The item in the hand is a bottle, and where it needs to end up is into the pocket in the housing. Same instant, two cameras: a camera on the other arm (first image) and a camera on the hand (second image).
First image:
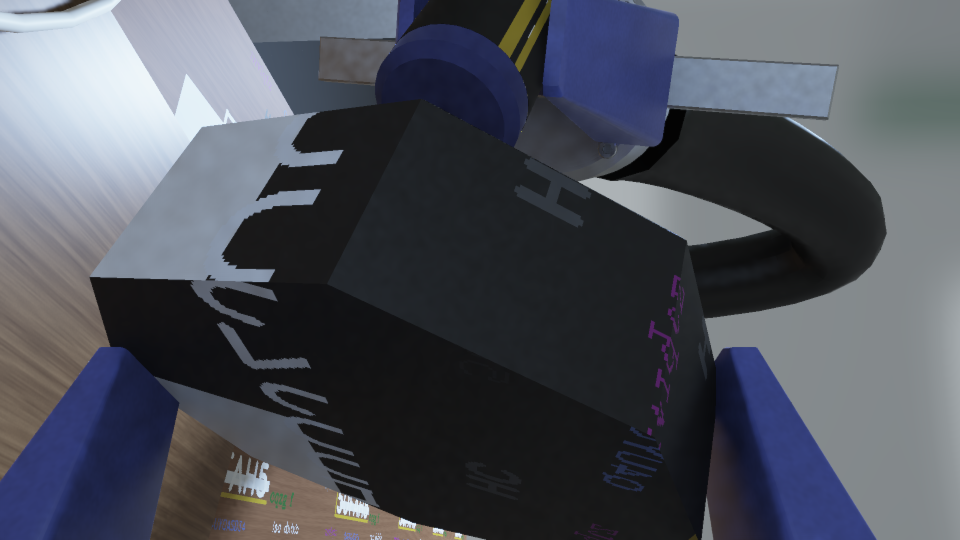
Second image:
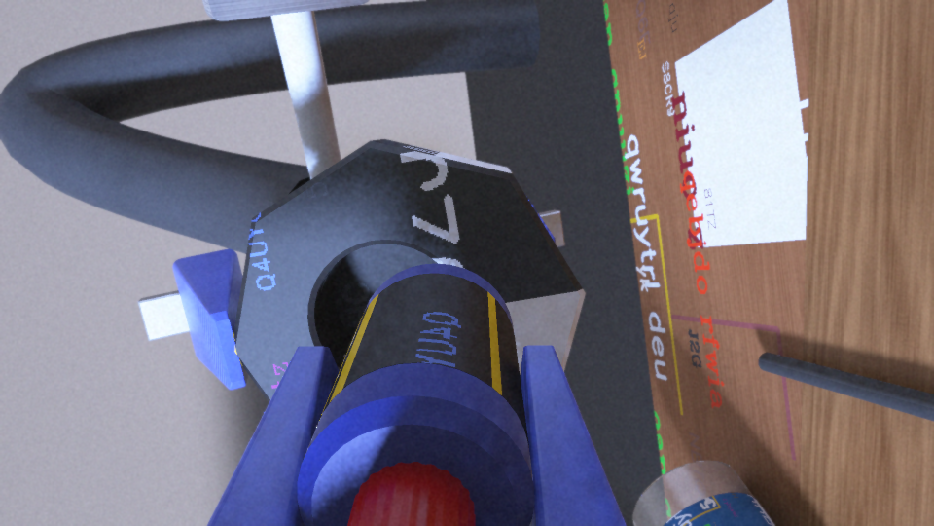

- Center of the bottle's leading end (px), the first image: [441, 117]
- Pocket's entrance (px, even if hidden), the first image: [467, 301]
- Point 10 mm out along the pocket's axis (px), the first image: [487, 245]
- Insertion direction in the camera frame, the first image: [-0.29, 0.80, -0.53]
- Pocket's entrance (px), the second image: [387, 318]
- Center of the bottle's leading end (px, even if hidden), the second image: [438, 330]
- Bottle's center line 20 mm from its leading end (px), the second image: [430, 391]
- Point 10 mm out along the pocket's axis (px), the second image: [381, 333]
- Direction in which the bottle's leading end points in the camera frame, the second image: [0.01, -0.32, 0.95]
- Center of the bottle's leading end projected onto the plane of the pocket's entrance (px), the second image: [445, 288]
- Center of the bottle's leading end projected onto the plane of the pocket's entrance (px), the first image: [374, 259]
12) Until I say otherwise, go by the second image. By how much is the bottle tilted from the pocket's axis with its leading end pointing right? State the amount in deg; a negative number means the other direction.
-2.2
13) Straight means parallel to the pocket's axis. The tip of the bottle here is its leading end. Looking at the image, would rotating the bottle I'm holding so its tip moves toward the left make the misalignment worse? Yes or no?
Yes
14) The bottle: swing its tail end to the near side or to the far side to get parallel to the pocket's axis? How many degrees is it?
6.8° to the near side
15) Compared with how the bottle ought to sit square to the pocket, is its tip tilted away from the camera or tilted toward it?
Toward it
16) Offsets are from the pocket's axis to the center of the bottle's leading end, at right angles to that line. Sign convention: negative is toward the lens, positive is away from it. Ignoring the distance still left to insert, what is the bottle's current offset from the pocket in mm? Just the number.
-10.4
